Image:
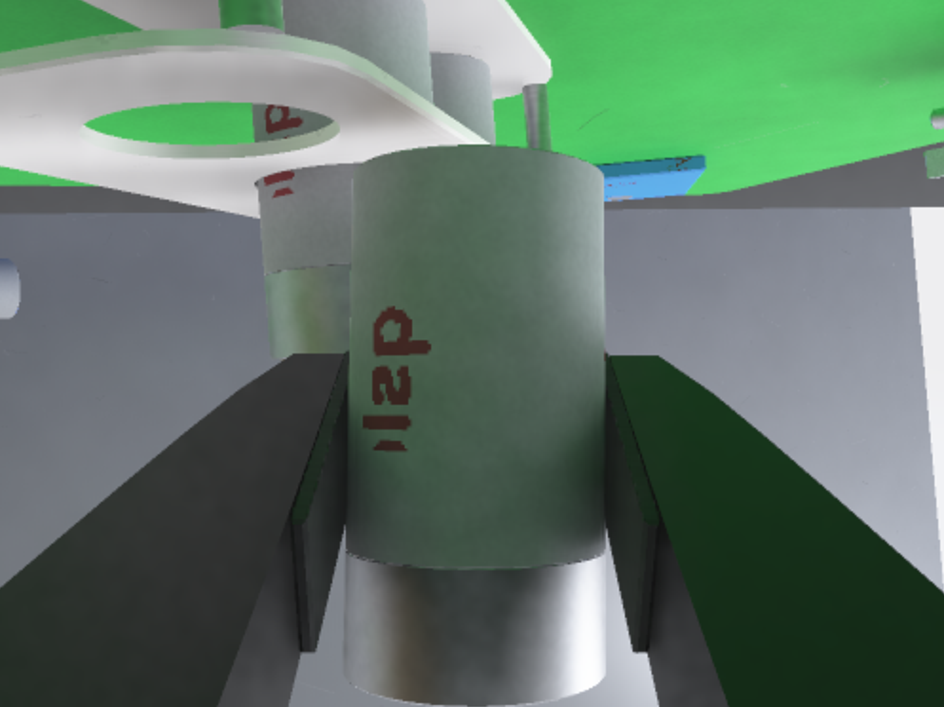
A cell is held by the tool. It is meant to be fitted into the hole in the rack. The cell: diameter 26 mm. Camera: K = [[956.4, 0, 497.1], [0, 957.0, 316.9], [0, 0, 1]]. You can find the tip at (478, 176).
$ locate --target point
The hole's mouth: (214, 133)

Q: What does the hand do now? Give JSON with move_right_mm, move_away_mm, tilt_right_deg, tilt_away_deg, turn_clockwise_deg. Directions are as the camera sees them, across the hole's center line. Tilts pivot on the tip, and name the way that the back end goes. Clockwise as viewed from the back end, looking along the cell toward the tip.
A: {"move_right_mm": -27.3, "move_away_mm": 7.1, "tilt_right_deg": 5, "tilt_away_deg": 4, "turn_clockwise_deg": 0}
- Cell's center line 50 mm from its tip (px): (474, 670)
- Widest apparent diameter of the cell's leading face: 251 px
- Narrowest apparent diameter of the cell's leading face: 60 px
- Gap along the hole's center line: 7 mm
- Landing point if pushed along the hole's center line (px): (473, 106)
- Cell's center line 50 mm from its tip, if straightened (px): (516, 657)
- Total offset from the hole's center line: 28 mm
